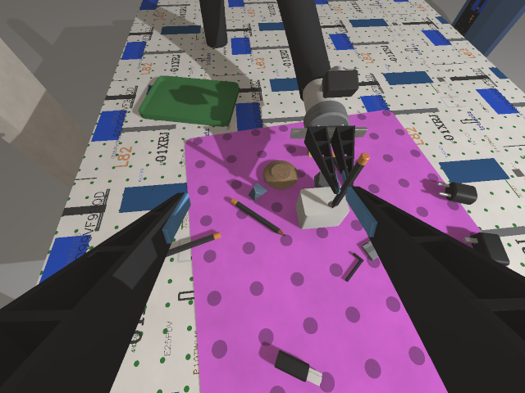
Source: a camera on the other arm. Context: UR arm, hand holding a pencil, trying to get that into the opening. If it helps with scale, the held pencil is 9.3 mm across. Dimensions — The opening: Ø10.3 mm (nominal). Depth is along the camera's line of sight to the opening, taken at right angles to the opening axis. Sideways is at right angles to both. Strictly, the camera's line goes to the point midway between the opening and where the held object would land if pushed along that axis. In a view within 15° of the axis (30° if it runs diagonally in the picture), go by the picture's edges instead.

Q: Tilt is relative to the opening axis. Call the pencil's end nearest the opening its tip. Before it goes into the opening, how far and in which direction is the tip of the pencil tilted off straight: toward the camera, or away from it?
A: 5° toward the camera

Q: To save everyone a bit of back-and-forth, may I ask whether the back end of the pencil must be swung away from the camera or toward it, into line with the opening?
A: Toward

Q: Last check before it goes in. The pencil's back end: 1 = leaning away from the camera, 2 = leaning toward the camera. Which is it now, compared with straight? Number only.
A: 1

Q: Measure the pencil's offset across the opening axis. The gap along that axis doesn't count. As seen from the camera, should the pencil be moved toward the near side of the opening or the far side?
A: far

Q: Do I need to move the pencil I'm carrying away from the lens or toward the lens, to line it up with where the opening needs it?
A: I need to move it away from the lens.

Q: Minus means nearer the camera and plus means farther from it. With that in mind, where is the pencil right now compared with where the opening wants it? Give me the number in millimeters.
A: -5.4 mm

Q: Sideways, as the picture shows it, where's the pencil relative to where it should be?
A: Too far right

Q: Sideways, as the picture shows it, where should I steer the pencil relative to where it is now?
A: Further left

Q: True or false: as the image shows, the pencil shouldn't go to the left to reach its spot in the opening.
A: False
